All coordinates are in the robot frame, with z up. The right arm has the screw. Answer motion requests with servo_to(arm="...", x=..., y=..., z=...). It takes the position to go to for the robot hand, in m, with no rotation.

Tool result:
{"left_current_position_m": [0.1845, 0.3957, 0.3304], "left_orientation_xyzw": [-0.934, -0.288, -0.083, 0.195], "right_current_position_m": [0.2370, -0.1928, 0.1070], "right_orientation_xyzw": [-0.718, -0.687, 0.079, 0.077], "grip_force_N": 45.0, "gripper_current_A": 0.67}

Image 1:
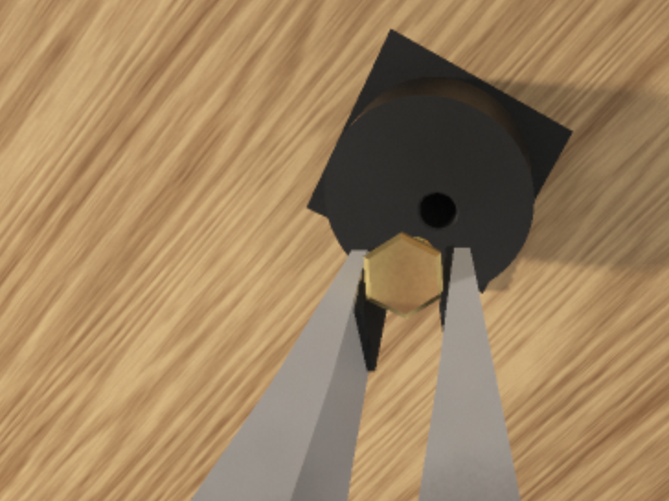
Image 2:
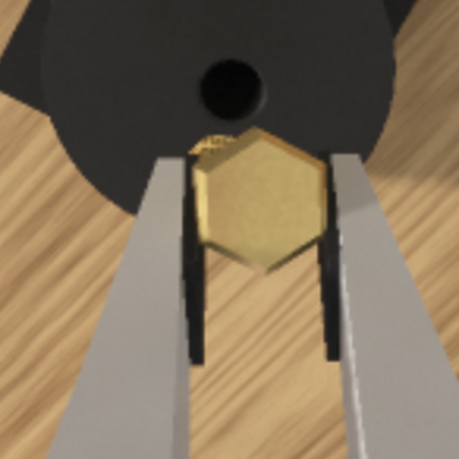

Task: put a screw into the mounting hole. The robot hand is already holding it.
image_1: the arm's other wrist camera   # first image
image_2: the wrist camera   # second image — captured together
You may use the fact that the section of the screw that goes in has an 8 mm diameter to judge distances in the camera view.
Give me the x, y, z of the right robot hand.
[0.2370, -0.1928, 0.1070]
